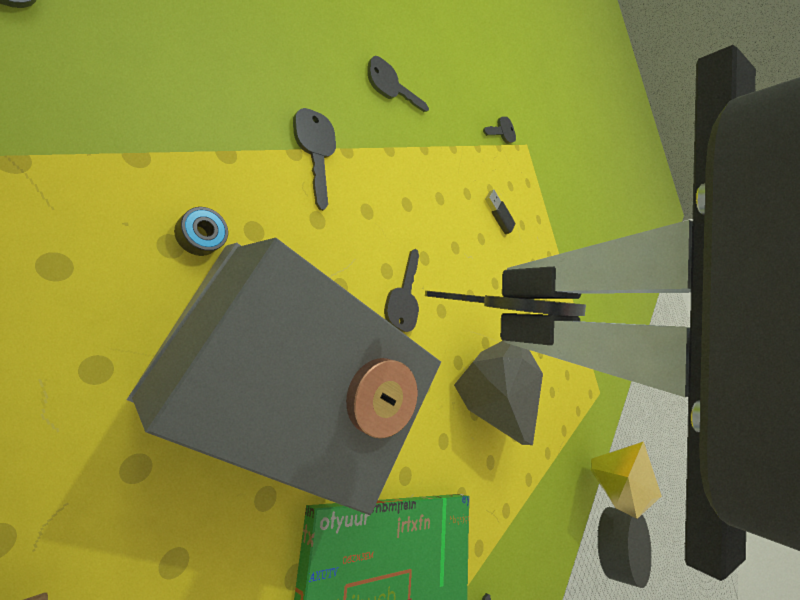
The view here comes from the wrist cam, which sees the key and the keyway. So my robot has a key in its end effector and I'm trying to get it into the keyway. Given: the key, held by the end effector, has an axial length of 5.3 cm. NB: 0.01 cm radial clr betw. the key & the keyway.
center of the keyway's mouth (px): (388, 399)
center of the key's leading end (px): (427, 293)
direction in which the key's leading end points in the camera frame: [-0.65, -0.09, 0.76]
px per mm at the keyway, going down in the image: 2.9
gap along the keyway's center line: 10.5 mm
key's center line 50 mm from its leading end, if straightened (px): (561, 297)
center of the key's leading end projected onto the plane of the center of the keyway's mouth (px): (407, 292)
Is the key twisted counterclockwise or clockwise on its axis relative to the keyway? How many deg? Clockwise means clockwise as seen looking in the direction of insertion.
counterclockwise, 30°
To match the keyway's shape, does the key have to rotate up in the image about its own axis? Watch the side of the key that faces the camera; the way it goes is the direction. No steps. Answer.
yes
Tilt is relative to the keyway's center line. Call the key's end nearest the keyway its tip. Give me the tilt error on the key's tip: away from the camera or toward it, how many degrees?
Toward the camera, 4°
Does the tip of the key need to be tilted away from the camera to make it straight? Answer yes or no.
yes
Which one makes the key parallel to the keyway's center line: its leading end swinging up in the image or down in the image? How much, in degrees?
down, 3°
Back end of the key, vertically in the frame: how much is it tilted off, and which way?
3°, down
